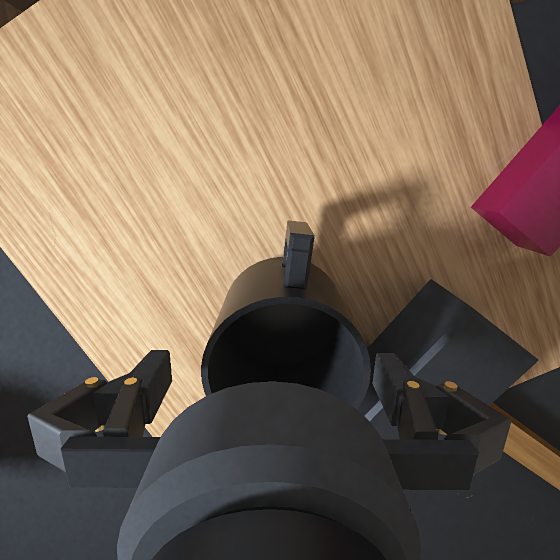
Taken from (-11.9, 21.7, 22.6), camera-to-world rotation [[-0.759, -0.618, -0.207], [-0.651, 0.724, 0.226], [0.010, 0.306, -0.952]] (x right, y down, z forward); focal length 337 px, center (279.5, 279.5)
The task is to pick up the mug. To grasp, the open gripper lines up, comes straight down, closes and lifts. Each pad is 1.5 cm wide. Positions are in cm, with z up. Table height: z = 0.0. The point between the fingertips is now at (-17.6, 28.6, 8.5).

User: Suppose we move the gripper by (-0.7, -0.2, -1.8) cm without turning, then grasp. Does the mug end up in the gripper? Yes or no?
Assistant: Yes

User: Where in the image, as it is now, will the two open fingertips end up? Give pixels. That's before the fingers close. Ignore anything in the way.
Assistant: (194, 352) and (376, 354)

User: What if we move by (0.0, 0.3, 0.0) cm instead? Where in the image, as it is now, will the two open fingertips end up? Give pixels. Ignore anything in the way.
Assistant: (168, 369) and (370, 372)

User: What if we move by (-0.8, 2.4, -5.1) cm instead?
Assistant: (183, 355) and (334, 357)

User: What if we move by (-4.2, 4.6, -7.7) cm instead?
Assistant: (211, 382) and (340, 384)

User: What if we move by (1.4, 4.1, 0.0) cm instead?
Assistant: (100, 404) and (296, 406)
